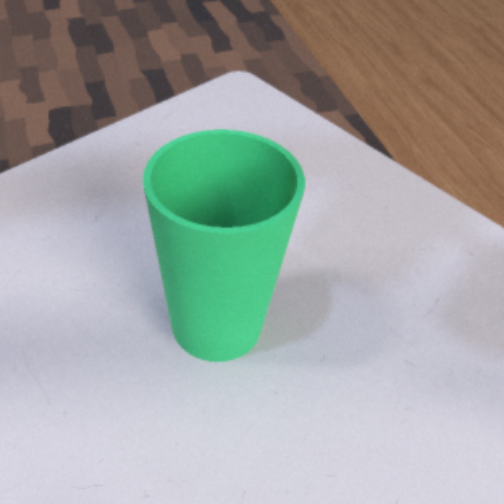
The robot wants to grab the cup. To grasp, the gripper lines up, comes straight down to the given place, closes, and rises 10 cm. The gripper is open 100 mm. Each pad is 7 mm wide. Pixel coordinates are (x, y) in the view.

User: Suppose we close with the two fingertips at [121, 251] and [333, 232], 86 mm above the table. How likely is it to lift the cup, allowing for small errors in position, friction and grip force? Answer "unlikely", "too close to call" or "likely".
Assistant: too close to call
